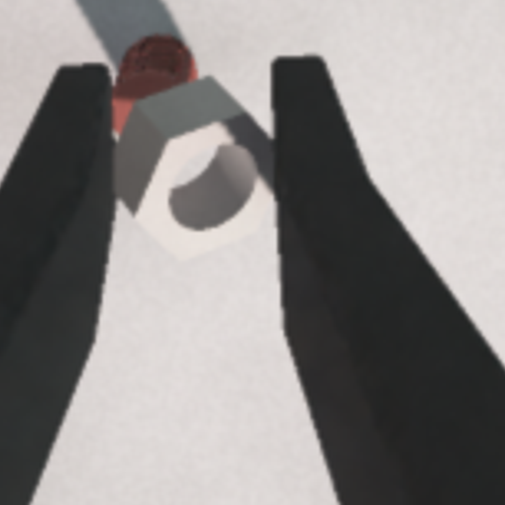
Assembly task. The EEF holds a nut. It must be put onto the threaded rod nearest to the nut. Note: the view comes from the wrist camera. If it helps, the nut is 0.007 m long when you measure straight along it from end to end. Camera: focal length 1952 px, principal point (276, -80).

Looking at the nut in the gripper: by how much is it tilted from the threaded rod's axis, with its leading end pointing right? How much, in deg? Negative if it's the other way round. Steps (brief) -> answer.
Leading end at (176, 147)
10 mm back along its center line: (231, 207)
If it were straight, that would be at (171, 181)
The difference has a component of 65.3 px right
At about 12.13 px/mm, that's 65.3 / 12.13 = 5.4 mm
Its tail end leans asin(5.4 / 10) = 33° that way, so its leading end points left
Final answer: -33
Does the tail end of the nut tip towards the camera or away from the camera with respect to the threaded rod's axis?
Away
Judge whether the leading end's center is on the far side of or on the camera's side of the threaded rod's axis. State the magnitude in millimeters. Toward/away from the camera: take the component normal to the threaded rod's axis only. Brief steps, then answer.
Leading end at (176, 147), threaded rod at (149, 110)
Gap along the axis ≈ 12.8 mm
Pushed straight on, it lands at (183, 108)
Its miss has a component of 8.8 px towards the camera
Scale that way ≈ 10.38 px/mm
Offset = 8.8 / 10.38 = 0.8 mm
Final answer: Camera's side, 0.8 mm
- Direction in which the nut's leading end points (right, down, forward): [-0.49, -0.41, 0.76]
